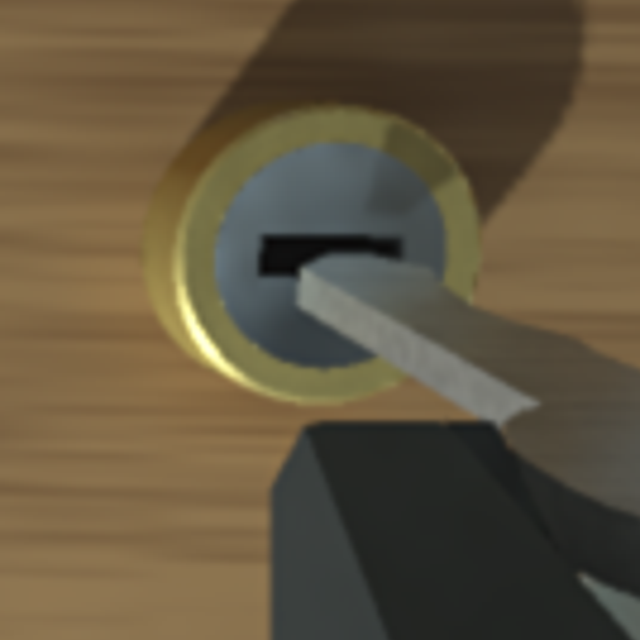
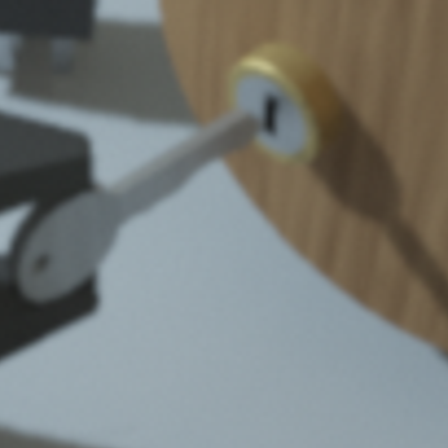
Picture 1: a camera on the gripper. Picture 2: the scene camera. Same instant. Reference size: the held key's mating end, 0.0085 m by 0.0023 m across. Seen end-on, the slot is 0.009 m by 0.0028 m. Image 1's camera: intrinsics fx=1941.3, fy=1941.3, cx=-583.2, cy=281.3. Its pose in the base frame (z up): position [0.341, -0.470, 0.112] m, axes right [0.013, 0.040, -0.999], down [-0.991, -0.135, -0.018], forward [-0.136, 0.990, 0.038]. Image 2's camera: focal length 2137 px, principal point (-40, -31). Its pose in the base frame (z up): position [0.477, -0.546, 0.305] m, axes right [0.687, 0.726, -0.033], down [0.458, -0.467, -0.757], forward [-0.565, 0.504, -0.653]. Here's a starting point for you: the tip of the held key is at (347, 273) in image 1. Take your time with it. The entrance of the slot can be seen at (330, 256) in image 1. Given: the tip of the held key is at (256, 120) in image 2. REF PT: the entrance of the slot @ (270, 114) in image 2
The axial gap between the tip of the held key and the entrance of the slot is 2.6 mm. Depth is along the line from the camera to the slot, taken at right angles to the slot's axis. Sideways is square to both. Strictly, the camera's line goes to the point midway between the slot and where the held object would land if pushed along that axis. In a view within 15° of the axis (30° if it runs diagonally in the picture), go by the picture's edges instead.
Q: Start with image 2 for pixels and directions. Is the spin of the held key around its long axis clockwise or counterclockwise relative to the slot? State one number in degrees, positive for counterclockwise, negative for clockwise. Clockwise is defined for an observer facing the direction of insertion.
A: 0.7
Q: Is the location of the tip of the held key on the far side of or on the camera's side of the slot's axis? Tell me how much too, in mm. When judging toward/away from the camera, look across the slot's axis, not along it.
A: 0 mm
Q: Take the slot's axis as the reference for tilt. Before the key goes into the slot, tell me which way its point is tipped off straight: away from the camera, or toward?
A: Toward
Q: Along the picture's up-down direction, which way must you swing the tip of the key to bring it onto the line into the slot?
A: Upward
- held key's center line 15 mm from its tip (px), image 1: (471, 342)
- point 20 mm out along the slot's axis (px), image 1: (490, 302)
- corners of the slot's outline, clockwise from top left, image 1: (260, 233), (404, 235), (400, 279), (256, 277)
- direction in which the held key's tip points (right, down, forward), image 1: [0.01, -0.25, 0.97]
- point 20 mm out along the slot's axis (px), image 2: (187, 178)
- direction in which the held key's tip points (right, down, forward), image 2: [0.80, -0.43, 0.41]
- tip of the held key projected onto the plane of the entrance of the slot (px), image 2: (267, 112)
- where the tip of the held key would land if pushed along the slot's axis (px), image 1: (329, 268)
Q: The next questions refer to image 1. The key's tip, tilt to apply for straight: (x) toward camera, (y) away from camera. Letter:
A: y
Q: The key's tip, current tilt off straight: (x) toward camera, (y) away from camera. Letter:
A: x
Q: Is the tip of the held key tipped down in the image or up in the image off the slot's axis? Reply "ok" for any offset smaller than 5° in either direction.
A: up
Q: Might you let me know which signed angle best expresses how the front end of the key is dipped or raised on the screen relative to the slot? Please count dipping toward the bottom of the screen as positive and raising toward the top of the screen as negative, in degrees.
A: -6.2°
